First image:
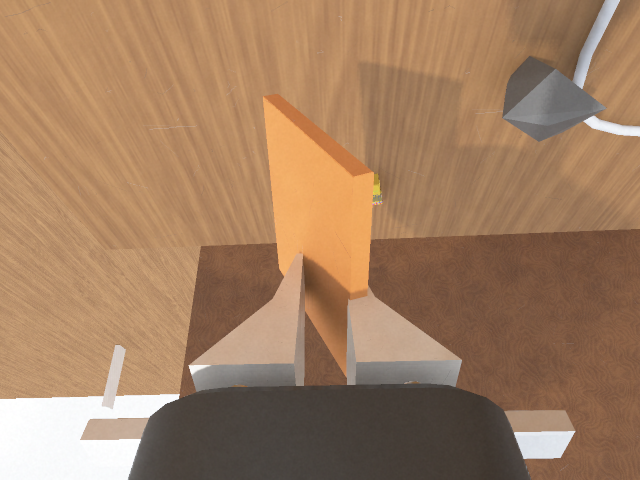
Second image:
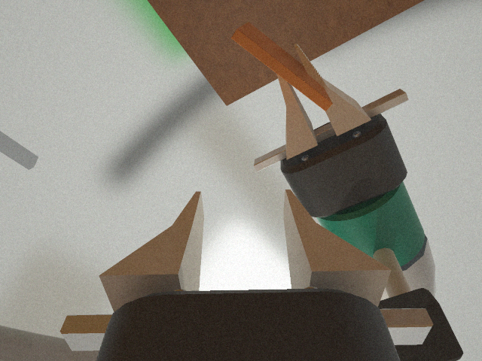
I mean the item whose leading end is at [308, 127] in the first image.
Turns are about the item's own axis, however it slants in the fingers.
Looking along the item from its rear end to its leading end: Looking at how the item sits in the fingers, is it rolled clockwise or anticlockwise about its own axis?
Clockwise

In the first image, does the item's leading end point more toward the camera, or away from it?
Toward

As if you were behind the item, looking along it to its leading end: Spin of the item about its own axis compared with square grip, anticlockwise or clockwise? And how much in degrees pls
24° clockwise
